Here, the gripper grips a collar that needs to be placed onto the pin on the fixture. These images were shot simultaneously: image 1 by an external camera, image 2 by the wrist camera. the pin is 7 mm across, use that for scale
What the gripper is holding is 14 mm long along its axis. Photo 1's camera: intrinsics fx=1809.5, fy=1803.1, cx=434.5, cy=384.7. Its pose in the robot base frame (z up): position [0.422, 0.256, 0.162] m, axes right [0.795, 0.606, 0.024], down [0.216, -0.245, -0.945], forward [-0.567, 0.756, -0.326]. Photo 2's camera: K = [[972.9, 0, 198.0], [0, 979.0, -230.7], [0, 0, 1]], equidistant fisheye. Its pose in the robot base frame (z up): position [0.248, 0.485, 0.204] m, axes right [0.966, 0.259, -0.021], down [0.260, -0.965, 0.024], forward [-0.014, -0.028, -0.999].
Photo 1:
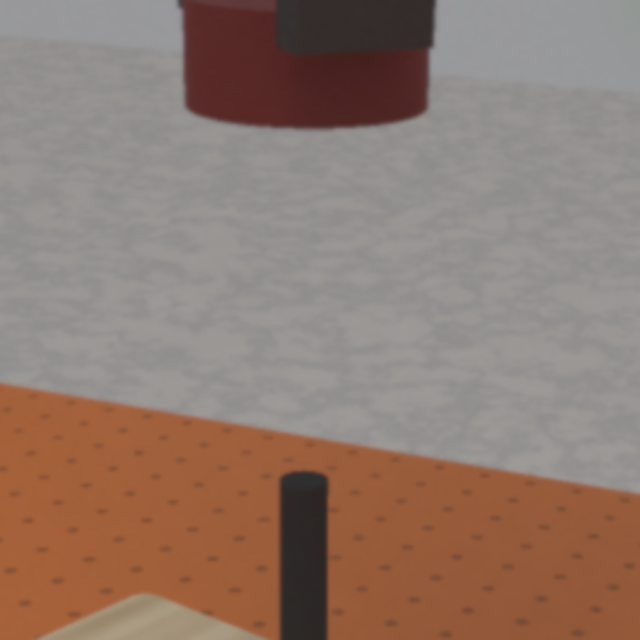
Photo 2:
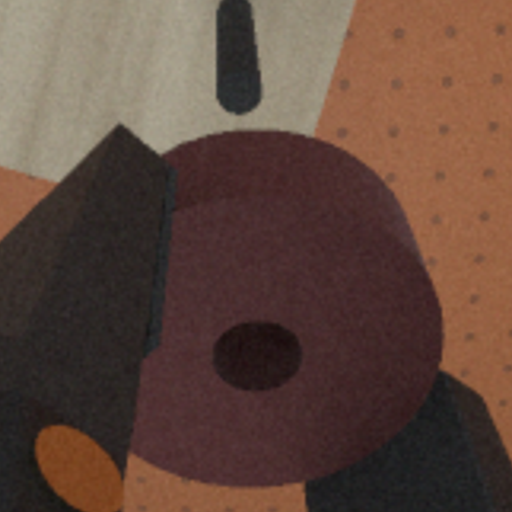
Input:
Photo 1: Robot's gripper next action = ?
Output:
It's lined up and straight, so push it straight on.
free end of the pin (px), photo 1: (303, 479)
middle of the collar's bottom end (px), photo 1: (306, 106)
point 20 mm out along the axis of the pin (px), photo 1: (303, 346)
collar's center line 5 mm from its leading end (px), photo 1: (306, 68)
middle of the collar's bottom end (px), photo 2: (252, 274)
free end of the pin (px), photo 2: (239, 93)
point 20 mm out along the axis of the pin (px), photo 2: (242, 145)
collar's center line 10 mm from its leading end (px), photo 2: (255, 329)
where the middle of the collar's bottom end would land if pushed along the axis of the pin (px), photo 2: (241, 92)
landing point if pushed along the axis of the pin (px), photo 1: (306, 479)
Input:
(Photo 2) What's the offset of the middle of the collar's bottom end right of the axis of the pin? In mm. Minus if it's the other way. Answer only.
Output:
0.3
